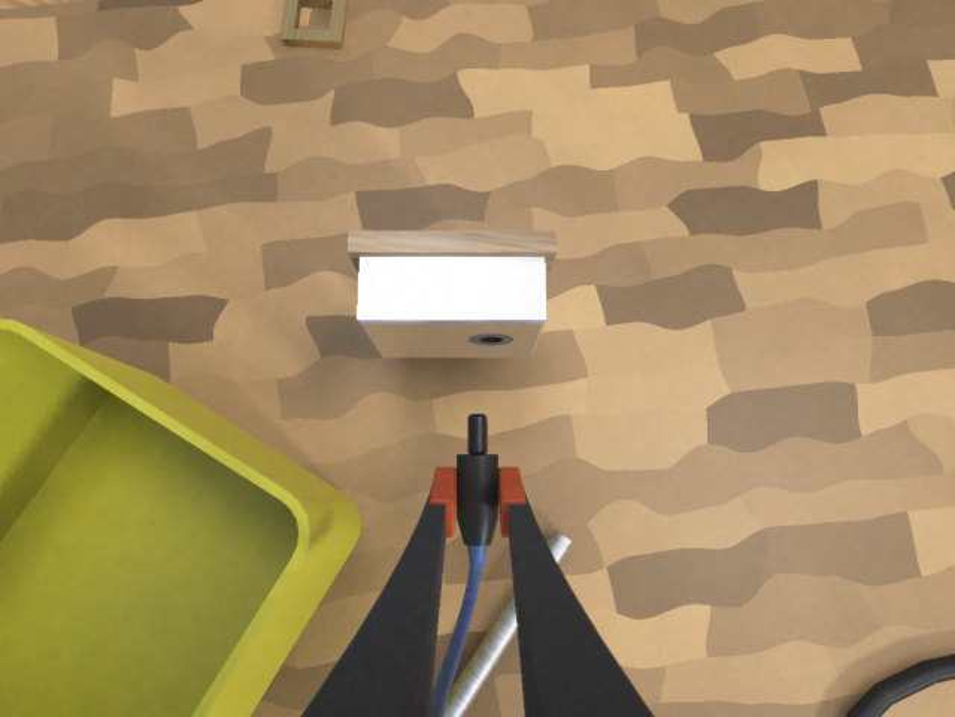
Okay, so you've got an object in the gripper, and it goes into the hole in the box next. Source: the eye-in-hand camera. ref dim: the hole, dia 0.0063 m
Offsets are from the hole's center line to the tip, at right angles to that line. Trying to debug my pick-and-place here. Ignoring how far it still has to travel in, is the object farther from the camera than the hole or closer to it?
Farther
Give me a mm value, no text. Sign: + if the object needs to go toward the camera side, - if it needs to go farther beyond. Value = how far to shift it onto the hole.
7.9
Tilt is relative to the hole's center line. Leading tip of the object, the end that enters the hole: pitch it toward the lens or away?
Away
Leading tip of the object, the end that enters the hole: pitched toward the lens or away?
Toward the lens
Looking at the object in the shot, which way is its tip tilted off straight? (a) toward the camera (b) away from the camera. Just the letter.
a
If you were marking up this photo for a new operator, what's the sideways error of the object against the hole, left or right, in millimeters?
Left, 3.7 mm
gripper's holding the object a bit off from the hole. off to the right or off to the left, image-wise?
to the left
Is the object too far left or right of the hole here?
left
